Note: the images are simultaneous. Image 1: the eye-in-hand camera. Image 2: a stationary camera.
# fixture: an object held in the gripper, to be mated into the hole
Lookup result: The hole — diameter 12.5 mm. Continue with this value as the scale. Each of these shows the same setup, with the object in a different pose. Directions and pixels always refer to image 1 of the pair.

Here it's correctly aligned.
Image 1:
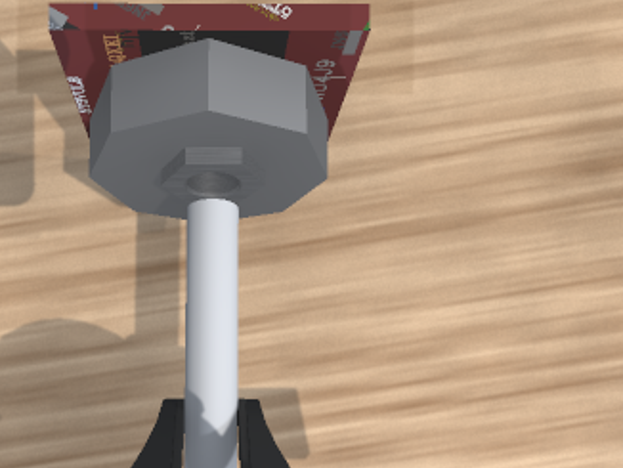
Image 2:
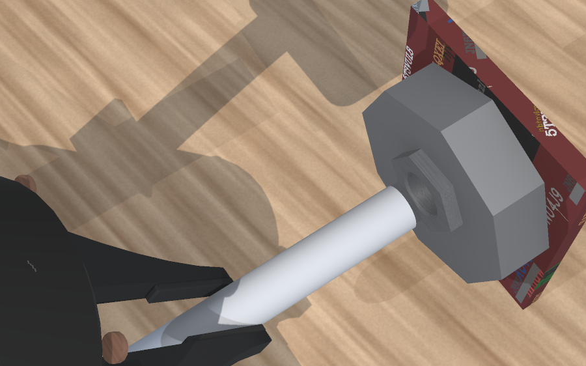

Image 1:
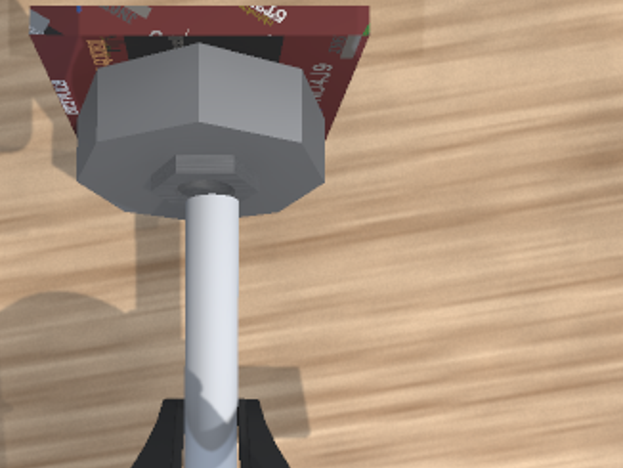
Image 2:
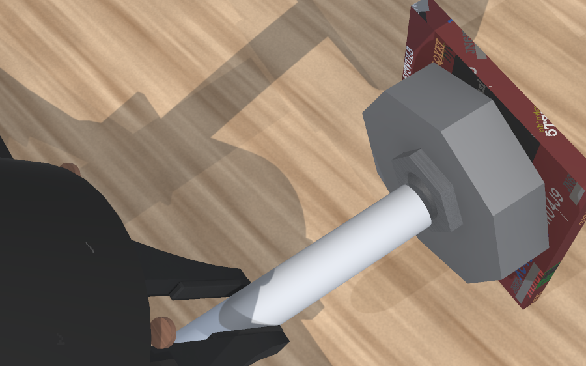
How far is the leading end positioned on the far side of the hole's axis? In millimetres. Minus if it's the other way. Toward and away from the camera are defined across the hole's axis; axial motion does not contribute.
0
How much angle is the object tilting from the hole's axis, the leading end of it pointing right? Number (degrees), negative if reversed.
0
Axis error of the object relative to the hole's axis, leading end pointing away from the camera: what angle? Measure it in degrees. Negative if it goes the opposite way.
-3
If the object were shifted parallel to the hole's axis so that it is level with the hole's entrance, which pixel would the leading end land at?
(212, 191)

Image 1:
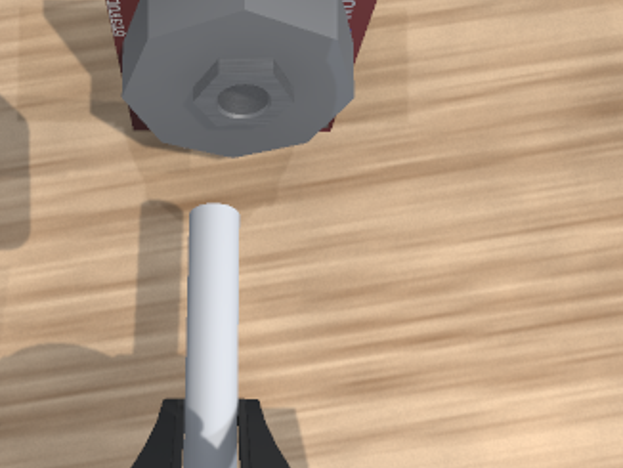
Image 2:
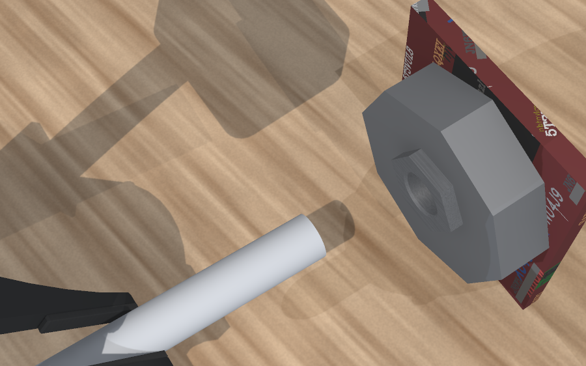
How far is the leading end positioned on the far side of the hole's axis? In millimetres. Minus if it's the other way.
2
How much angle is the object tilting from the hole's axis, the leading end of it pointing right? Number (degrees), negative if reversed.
0
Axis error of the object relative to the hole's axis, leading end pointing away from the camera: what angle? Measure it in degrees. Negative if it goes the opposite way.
3
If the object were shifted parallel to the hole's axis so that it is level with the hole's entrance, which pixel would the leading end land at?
(215, 107)

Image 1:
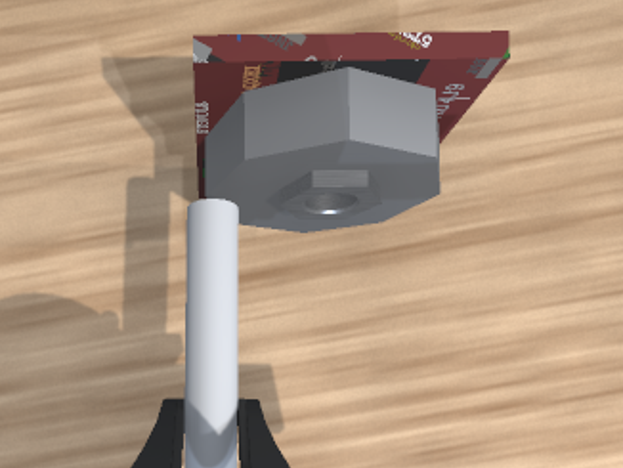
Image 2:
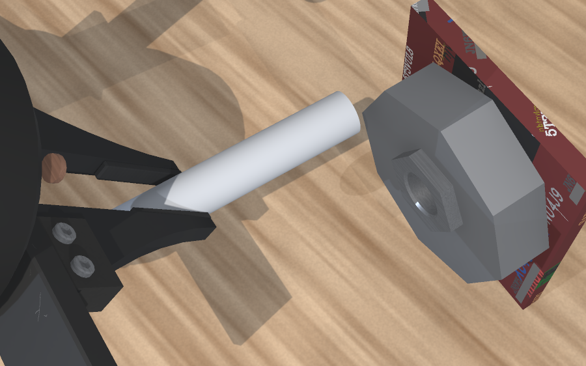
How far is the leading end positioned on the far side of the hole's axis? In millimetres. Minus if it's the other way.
-7
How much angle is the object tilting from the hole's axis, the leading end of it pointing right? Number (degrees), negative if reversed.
1
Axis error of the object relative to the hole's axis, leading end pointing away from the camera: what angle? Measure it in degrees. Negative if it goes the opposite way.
3
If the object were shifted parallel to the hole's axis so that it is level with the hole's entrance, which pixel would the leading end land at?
(212, 199)

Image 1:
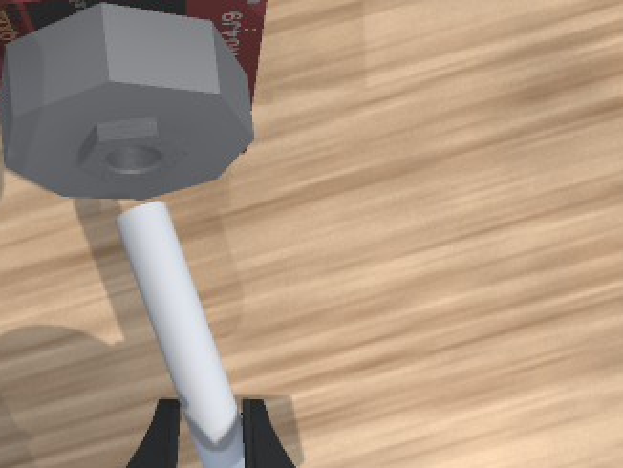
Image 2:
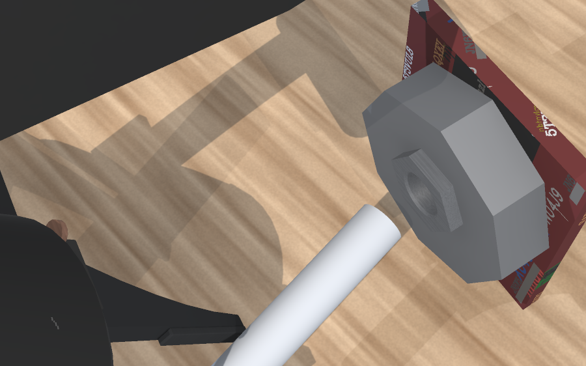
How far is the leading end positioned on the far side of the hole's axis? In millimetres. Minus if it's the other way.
2
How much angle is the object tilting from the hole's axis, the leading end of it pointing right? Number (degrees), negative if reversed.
-14
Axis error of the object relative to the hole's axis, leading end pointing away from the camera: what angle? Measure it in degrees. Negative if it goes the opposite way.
-4
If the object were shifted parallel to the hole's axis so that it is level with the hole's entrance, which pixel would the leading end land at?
(135, 163)

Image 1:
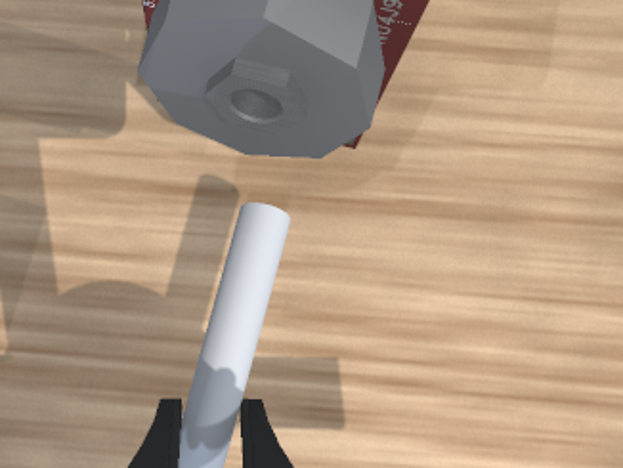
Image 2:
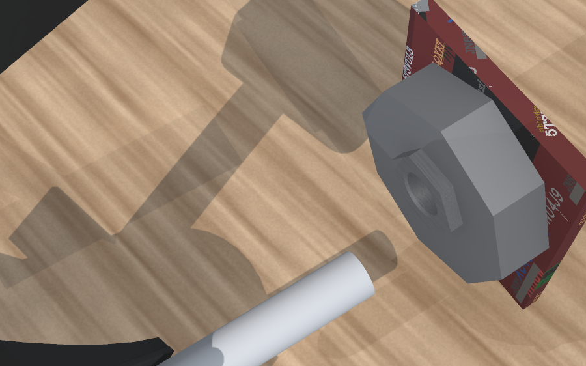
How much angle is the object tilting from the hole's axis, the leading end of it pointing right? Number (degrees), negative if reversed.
1
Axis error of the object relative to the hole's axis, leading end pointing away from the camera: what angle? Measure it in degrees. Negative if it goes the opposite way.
1
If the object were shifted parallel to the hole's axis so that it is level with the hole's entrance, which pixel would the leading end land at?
(290, 115)
